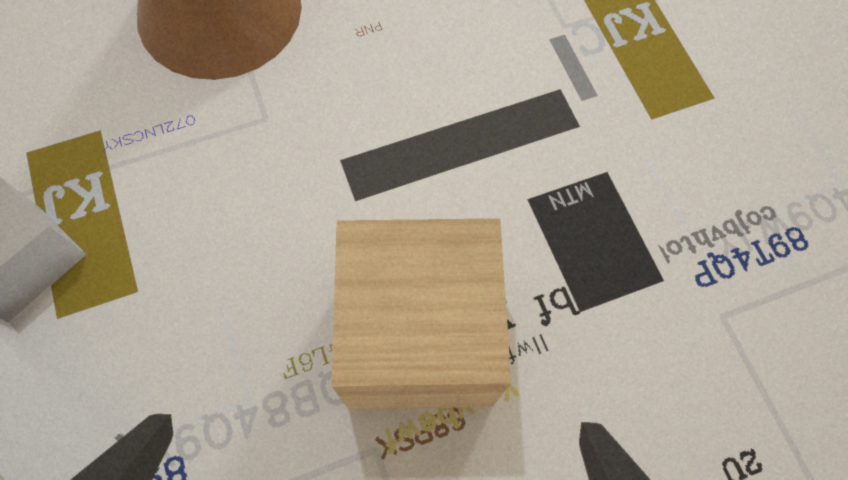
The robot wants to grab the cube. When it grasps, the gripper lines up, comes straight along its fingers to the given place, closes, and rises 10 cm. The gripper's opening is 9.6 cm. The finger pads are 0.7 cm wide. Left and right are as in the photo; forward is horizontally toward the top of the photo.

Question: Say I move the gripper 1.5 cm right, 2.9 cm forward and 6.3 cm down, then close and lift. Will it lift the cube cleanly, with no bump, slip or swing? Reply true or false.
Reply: true

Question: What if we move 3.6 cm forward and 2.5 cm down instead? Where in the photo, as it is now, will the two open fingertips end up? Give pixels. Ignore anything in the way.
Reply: (218, 305) and (550, 312)
